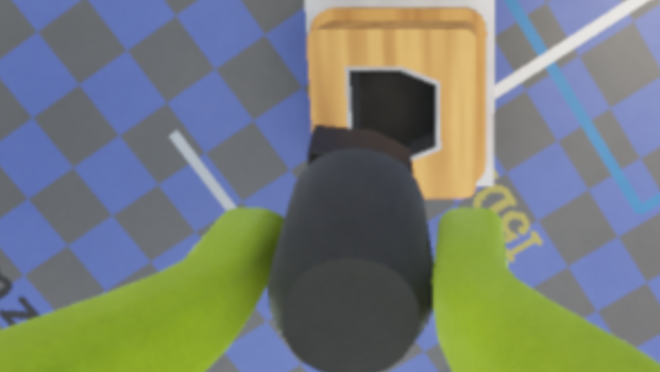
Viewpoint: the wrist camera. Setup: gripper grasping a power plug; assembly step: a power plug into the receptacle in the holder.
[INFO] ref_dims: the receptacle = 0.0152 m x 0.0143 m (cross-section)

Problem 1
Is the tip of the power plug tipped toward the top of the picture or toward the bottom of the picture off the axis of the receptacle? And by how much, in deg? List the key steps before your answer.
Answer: Tip at [359, 177]
30 mm back along its center line: [354, 261]
If it were straight, that would be at [327, 250]
The difference has a component of 11.9 px toward the bottom of the picture
At about 8.38 px/mm, that's 11.9 / 8.38 = 1.4 mm
Its tail end leans asin(1.4 / 30) = 3° that way, so its tip points toward the top of the picture
=> up, 3°
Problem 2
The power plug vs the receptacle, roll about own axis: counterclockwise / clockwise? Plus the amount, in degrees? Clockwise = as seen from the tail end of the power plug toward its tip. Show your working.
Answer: Across its tip, its midline runs from [311, 173] to [406, 182]
Matched to the receptacle, that would run from [311, 179] to [407, 176]
So it's rolled about 7° clockwise
=> clockwise, 7°
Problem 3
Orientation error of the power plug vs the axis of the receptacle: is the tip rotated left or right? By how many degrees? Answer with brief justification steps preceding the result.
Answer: Tip at [359, 177]
30 mm back along its center line: [354, 261]
If it were straight, that would be at [327, 250]
The difference has a component of 26.2 px right
At about 8.94 px/mm, that's 26.2 / 8.94 = 2.9 mm
Its tail end leans asin(2.9 / 30) = 6° that way, so its tip points left
=> left, 6°
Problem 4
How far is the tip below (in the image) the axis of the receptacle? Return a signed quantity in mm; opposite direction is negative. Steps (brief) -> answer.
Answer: Tip at [359, 177], receptacle at [393, 116]
Gap along the axis ≈ 22.2 mm
Pushed straight in, it lands at [375, 142]
Its miss has a component of 26.4 px toward the bottom of the picture
Scale that way ≈ 5.85 px/mm
Offset = 26.4 / 5.85 = 4.5 mm
=> 4.5
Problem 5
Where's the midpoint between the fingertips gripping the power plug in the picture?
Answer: [363, 232]
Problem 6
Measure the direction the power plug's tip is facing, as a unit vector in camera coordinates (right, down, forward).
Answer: [-0.10, -0.36, 0.93]
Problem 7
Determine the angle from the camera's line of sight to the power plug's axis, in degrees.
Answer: 18°
